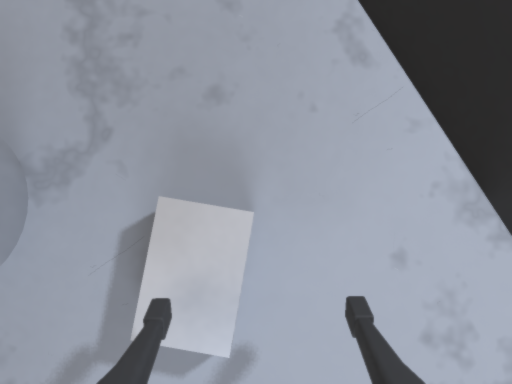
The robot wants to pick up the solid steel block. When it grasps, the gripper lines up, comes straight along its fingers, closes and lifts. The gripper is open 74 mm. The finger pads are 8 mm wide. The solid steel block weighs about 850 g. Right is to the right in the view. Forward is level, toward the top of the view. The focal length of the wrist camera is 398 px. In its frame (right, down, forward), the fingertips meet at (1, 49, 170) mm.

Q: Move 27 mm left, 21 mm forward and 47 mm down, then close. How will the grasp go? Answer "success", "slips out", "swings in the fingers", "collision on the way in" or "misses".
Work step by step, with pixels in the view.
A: Open fingertips: (142, 254) and (276, 252)
Their height above the table: 9 mm
Way in: clear.
The fingers overlap it by 27 mm from their tips.
Width at the pads: 51 mm
Once gripped, the pads press on it about 10° from head-on.
Weight: about 850 g
Center of mass: (198, 272)
The pads can hold that.
Answer: success

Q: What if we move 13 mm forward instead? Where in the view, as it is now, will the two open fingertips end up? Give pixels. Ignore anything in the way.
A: (172, 276) and (344, 274)

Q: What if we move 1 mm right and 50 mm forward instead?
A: (177, 191) and (345, 189)
